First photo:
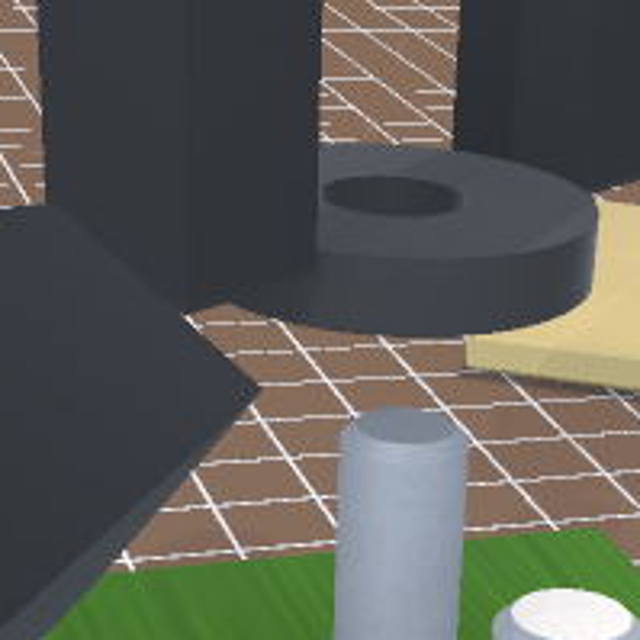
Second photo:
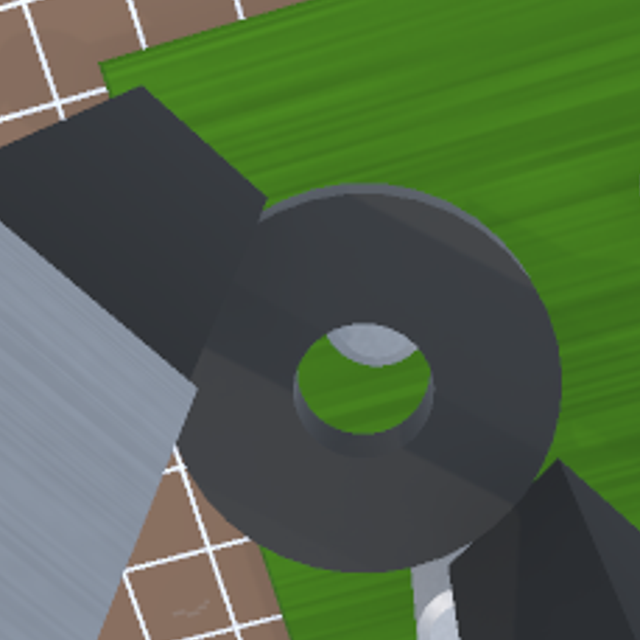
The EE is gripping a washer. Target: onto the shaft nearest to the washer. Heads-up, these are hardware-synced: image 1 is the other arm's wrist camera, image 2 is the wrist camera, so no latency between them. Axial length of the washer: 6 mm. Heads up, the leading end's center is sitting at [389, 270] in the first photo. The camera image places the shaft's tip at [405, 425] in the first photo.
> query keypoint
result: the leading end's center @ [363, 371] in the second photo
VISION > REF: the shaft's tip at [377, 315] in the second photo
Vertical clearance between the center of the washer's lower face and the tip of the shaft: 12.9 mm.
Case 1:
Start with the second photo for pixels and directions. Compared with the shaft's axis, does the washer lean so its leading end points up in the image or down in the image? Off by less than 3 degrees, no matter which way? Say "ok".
ok

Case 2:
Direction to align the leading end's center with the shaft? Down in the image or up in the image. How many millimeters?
Up, 1.8 mm

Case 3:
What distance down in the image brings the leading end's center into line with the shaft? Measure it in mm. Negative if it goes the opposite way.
-1.8

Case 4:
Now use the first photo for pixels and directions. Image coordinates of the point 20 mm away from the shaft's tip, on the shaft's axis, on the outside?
[416, 189]

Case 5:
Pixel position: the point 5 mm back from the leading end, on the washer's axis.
[392, 210]

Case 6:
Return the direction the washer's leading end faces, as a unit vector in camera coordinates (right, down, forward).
[-0.07, 0.86, 0.51]

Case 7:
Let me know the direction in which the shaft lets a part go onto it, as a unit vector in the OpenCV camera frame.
[-0.07, 0.86, 0.51]

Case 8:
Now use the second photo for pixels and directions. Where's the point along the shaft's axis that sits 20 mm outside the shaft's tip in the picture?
[380, 375]

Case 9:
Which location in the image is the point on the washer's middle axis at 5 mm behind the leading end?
[363, 387]

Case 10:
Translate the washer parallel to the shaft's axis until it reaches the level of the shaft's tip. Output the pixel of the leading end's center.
[362, 333]

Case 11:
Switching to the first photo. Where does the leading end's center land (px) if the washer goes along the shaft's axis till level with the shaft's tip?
[383, 418]
